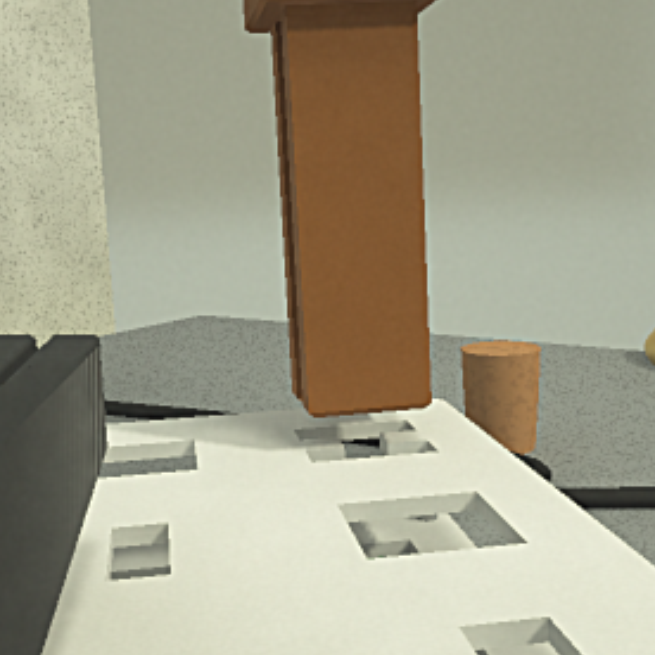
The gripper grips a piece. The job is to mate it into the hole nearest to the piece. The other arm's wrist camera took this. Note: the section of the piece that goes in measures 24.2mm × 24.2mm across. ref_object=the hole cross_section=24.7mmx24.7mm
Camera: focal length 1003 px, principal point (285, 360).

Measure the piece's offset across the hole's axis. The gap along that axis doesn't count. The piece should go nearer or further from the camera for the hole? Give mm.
Nearer, 3.9 mm.

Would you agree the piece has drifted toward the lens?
No

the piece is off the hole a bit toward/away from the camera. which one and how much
away, 3.9 mm

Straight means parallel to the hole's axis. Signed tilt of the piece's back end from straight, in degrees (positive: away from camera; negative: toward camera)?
+2°
